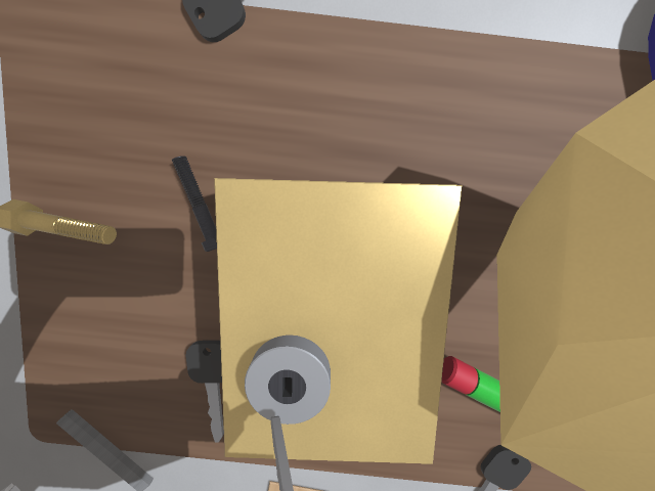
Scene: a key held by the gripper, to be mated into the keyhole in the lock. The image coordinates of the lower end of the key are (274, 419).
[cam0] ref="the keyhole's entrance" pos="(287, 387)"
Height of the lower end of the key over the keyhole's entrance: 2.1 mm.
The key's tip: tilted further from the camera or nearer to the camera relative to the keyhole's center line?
Further
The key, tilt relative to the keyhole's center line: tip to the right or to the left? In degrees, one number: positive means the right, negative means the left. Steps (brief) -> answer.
Tip at (274, 419)
20 mm back along its center line: (284, 478)
If it were straight, that would be at (258, 482)
The difference has a component of 24.2 px to the right
At about 4.08 px/mm, that's 24.2 / 4.08 = 5.9 mm
Its tail end leans asin(5.9 / 20) = 17° that way, so its tip points to the left
Final answer: -17
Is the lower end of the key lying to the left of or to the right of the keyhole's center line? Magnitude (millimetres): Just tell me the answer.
Left, 1.5 mm
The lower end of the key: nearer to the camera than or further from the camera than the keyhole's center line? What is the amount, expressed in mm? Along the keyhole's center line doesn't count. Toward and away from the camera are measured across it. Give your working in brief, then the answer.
Tip at (274, 419), keyhole at (287, 387)
Gap along the axis ≈ 2.1 mm
Pushed straight in, it lands at (275, 414)
Its miss has a component of 28.7 px further from the camera
Scale that way ≈ 2.8 px/mm
Offset = 28.7 / 2.8 = 10.2 mm
Final answer: Further, 10.2 mm
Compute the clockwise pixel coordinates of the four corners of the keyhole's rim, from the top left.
(282, 377), (292, 377), (291, 396), (282, 396)
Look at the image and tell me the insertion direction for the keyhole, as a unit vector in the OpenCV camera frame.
[0.01, -0.16, 0.99]
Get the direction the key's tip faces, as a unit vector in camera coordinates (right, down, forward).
[-0.30, -0.15, 0.94]
